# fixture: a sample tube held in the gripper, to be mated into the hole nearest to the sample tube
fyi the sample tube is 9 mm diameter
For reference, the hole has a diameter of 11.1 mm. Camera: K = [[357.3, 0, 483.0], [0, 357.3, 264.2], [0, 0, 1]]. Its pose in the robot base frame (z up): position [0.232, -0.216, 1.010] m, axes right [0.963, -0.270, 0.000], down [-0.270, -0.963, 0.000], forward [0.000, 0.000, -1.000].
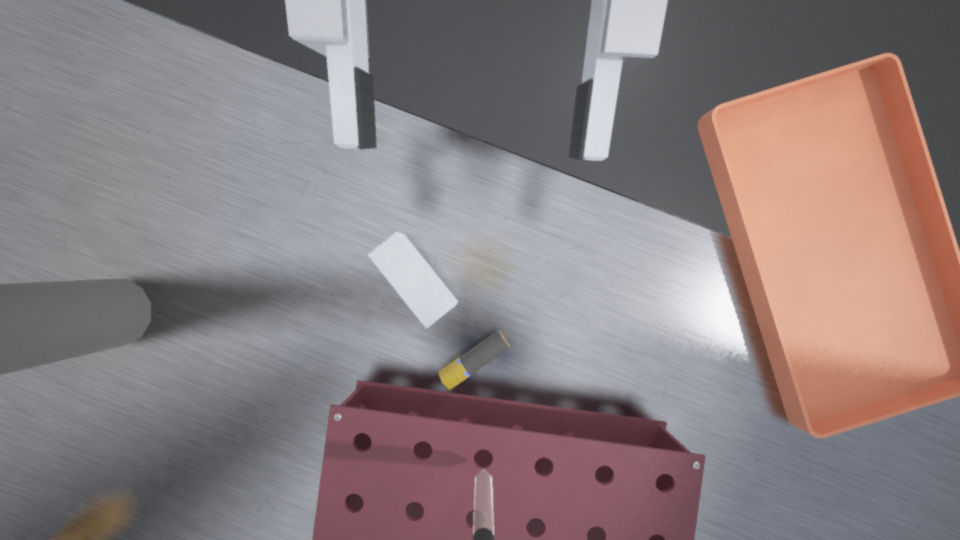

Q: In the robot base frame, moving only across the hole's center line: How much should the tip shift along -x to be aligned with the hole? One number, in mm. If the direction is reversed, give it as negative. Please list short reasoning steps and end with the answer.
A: Move right ≈ -0.1 mm, along [0.96, -0.27, 0.00]
Move to the far side ≈ -1.7 mm, along [-0.27, -0.96, 0.00]
x: -0.1 × 0.96 + -1.7 × -0.27 = 0.4 mm
So: -0.4

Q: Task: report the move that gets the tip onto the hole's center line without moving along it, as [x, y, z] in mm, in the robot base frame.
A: [0.4, 1.7, 0.0]

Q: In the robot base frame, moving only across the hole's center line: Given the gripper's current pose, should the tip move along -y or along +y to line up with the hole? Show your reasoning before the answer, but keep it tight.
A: Move right ≈ -0.1 mm, along [0.96, -0.27, 0.00]
Move to the far side ≈ -1.7 mm, along [-0.27, -0.96, 0.00]
y: -0.1 × -0.27 + -1.7 × -0.96 = 1.7 mm
So: +y

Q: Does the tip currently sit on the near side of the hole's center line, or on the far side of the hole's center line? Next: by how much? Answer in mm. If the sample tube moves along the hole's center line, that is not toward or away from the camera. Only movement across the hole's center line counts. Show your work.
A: Tip at [483, 470], hole at [483, 458]
Gap along the axis ≈ 9.0 mm
Pushed straight in, it lands at [483, 461]
Its miss has a component of 3.0 px to the far side
Scale that way ≈ 1.74 px/mm
Offset = 3.0 / 1.74 = 1.7 mm
So: 1.7 mm to the far side

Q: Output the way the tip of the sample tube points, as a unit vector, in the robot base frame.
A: [0.00, 0.00, -1.00]
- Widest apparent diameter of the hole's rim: 19 px
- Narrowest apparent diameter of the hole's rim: 19 px
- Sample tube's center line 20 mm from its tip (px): [483, 494]
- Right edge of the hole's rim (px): [492, 459]
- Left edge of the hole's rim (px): [473, 458]
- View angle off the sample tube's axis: 30°
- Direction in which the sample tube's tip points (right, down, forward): [0.00, 0.00, 1.00]
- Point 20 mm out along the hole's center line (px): [483, 479]
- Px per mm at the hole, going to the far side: 1.7
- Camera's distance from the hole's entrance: 23.4 cm
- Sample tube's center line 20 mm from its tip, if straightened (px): [483, 494]
